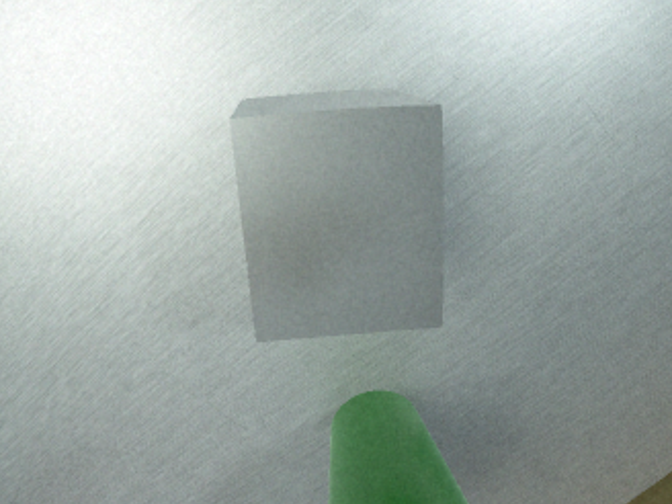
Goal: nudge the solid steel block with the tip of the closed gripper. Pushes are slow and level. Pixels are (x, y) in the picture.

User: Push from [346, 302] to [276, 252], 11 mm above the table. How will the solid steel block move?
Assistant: It slides, and turns clockwise by about 15° (seen from above).
